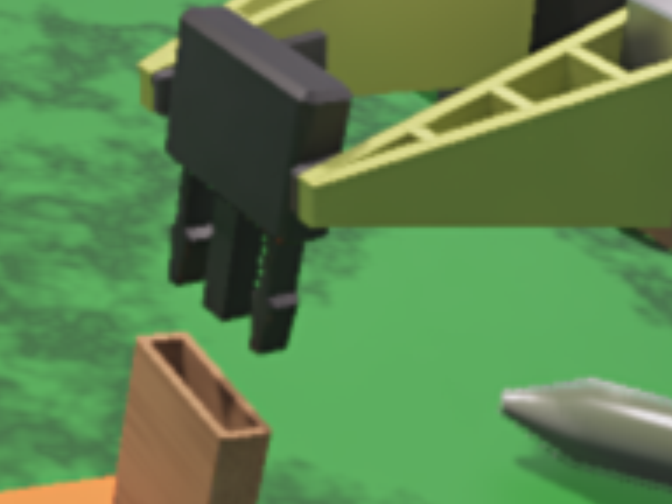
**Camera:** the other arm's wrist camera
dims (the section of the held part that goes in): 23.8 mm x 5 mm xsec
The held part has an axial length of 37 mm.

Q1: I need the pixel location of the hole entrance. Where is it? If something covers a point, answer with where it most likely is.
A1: (202, 383)
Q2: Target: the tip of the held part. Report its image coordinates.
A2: (226, 313)
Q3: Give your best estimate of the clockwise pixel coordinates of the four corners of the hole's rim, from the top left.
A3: (147, 340), (182, 337), (261, 427), (225, 432)
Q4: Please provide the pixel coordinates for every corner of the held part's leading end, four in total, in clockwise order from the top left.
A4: (166, 279), (197, 273), (288, 349), (257, 356)
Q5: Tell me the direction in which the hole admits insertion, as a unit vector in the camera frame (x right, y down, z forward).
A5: [-0.23, 0.81, 0.54]
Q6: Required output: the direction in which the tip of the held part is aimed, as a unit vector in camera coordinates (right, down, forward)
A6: [-0.20, 0.80, 0.57]
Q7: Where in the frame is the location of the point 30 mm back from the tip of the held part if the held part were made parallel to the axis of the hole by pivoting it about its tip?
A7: (265, 100)
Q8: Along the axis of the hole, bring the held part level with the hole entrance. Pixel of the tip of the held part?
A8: (212, 393)
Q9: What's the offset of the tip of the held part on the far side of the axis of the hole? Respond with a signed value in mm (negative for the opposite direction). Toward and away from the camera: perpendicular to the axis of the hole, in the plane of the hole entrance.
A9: -2.2
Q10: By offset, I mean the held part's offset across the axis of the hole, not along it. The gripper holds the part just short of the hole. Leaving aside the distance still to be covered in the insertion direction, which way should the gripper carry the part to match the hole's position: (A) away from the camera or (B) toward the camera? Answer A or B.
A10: A
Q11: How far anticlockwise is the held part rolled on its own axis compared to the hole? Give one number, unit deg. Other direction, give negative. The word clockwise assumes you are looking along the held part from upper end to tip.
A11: 7
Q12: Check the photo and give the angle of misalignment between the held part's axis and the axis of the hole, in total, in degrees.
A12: 2°
